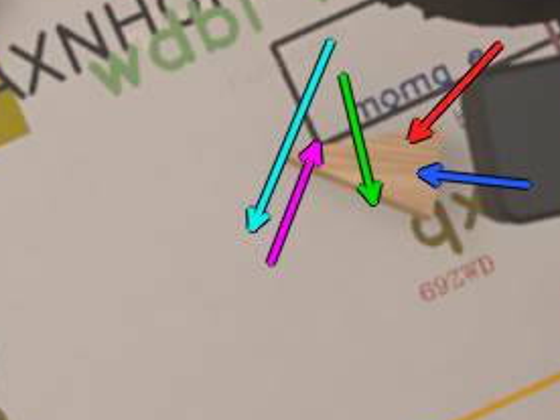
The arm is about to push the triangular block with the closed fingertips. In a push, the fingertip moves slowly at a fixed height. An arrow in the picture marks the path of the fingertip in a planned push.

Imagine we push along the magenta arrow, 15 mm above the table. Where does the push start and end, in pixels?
From [270, 262] to [316, 144]

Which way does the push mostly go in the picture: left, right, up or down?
up

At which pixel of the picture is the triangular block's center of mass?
[383, 168]

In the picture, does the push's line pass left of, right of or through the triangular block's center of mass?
Left of it

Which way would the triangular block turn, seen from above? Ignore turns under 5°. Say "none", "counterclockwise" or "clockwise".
clockwise
